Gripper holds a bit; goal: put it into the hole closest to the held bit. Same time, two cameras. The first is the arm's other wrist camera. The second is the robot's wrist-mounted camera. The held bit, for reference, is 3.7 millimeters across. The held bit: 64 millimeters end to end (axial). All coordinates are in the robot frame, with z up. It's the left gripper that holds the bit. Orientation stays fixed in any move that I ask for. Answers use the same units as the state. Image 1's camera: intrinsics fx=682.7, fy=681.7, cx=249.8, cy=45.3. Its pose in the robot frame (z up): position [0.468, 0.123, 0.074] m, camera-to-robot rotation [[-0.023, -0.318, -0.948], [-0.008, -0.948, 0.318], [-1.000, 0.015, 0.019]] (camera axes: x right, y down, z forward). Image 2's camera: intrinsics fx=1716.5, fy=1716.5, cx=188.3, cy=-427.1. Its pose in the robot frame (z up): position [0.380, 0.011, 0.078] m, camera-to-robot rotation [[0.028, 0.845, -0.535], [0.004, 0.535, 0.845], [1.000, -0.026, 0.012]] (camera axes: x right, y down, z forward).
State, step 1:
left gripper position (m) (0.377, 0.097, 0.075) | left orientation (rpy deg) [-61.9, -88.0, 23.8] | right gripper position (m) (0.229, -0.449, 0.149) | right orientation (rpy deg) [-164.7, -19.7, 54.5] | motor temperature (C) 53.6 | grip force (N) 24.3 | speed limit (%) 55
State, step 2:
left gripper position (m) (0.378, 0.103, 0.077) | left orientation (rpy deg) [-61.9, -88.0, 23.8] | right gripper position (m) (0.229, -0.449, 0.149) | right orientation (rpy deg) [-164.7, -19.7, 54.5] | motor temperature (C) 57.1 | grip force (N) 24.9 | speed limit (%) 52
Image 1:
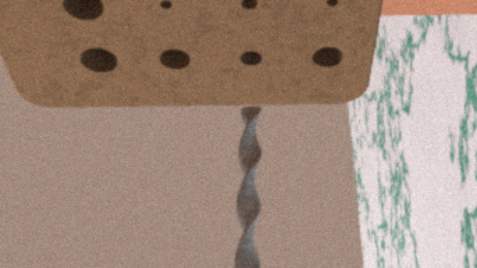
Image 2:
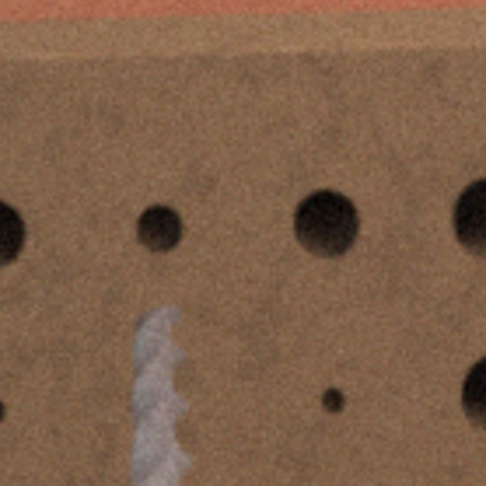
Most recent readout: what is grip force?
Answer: 24.9 N
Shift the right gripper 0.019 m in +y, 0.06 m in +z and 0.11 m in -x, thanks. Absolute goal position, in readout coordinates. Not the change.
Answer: (0.119, -0.430, 0.209)
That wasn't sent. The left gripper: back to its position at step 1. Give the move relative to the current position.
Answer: (-0.001, -0.006, -0.002)
